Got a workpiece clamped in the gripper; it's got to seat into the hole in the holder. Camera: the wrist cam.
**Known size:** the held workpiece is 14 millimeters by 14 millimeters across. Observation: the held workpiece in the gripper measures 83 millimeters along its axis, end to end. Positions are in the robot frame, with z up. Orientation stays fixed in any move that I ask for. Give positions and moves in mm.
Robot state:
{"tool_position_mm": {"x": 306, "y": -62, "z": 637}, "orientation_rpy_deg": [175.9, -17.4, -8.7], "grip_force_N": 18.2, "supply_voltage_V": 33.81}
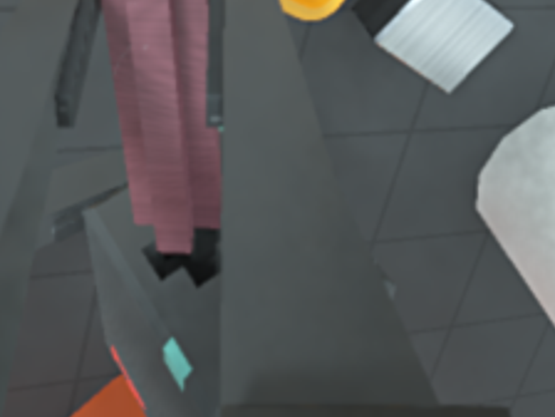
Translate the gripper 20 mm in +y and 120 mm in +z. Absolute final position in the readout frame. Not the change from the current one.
{"x": 306, "y": -42, "z": 757}
